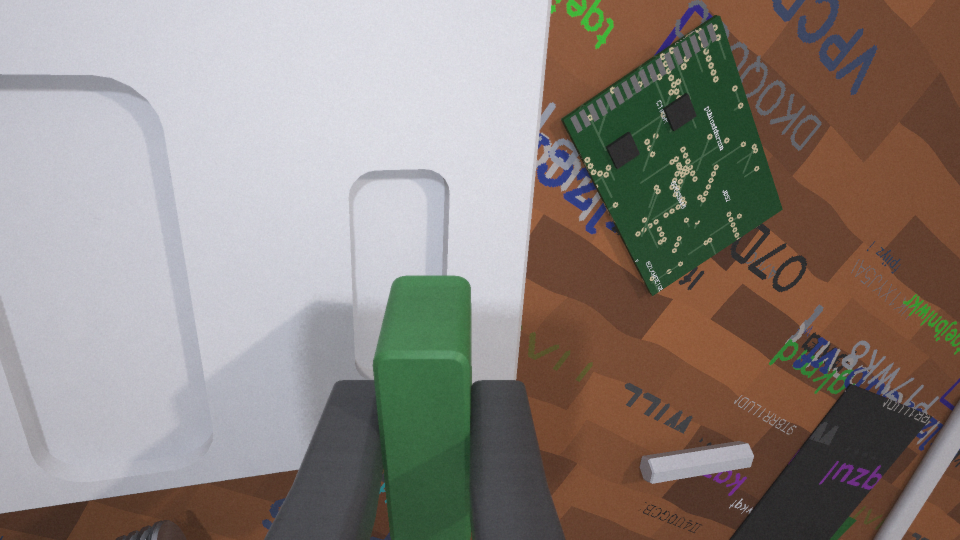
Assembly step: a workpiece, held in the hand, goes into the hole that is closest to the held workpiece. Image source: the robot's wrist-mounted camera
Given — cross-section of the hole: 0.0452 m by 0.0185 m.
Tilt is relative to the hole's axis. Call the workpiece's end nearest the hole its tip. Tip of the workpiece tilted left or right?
Right
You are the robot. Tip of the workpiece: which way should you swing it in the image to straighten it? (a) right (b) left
b
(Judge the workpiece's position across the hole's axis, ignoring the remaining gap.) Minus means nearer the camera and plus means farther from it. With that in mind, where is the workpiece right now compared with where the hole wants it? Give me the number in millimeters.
+10.6 mm
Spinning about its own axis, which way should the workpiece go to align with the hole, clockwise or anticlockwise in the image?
It should go clockwise.
